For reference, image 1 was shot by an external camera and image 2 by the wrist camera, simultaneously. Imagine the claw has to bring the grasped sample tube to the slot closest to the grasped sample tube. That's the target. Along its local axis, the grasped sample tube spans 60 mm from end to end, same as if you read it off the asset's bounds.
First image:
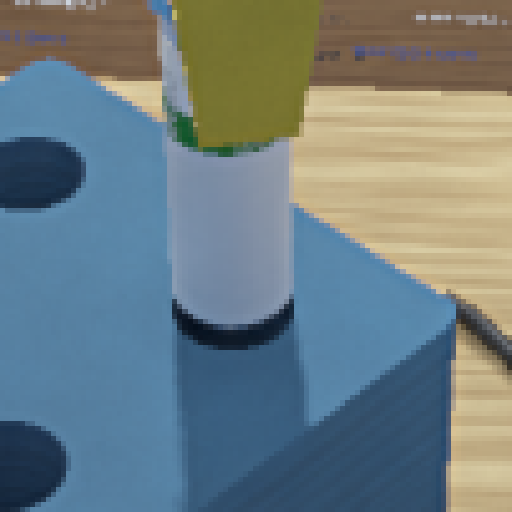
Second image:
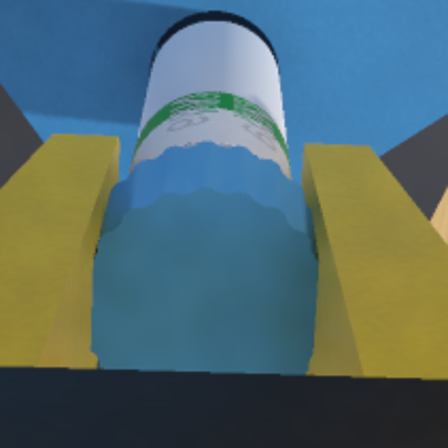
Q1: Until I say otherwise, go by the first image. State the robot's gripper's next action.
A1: It's lined up and straight, so slide it straight in.
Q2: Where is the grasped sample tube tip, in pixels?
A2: [232, 290]
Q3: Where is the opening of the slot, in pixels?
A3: [233, 307]
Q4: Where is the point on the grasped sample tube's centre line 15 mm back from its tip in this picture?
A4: [230, 204]
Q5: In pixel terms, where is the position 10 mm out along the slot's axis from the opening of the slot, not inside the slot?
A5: [231, 251]
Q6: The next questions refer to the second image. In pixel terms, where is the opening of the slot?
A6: [214, 73]
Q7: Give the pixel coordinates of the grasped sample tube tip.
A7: [215, 80]
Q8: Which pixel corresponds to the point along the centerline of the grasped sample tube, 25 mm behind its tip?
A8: [211, 150]
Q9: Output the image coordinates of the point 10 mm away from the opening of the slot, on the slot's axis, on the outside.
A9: [213, 98]
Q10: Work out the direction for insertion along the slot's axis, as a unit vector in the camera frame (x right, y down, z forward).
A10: [-0.04, -0.19, 0.98]
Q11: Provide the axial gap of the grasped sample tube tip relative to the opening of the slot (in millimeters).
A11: 3
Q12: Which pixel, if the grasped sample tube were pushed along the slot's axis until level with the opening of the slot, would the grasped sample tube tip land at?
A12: [215, 73]
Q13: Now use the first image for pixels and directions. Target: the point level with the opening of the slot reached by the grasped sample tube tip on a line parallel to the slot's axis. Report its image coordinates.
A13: [233, 307]
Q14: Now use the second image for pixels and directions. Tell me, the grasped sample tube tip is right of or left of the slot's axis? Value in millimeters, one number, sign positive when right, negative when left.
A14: 0
